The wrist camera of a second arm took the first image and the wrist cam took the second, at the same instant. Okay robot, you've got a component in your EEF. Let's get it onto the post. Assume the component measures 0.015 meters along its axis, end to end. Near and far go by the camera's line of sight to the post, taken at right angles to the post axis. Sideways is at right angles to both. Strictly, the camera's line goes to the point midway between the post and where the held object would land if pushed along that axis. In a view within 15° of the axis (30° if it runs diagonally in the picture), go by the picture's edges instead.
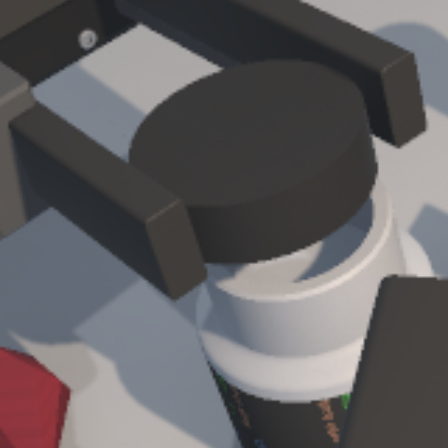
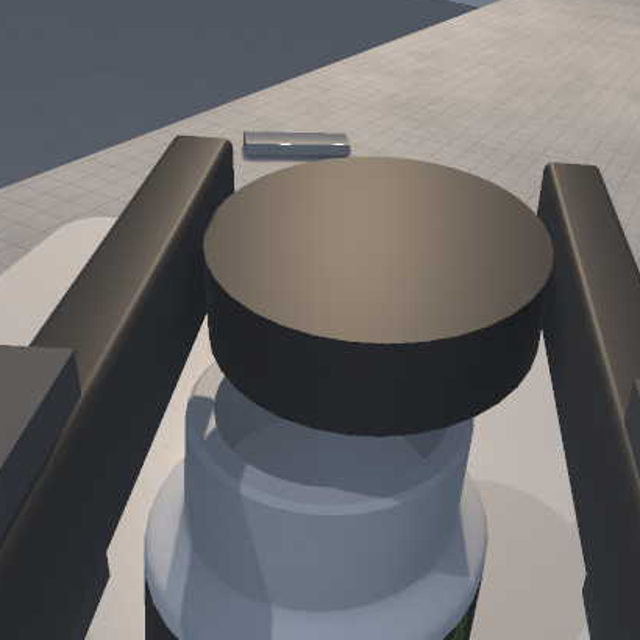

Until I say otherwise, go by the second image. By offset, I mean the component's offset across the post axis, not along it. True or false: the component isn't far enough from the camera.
False
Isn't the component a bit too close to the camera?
No
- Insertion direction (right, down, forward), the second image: [-0.14, 0.91, 0.38]
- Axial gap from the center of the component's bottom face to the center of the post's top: 14.9 mm
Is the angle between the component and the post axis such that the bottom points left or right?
Right
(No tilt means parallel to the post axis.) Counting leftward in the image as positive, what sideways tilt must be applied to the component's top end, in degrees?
-3°
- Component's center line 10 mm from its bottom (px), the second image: (381, 260)
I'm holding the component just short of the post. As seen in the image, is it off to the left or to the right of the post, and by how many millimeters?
To the right, 5.1 mm
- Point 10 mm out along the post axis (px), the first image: (281, 188)
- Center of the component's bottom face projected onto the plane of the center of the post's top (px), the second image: (368, 397)
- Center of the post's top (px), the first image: (291, 222)
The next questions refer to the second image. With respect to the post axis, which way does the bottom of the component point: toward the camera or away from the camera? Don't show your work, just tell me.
Away
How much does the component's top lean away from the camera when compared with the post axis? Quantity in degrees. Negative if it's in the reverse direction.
-4
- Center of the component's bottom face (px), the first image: (261, 186)
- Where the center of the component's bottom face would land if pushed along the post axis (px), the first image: (277, 238)
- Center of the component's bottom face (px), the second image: (378, 316)
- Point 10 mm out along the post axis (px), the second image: (340, 346)
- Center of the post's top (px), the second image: (335, 400)
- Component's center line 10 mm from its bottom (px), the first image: (250, 147)
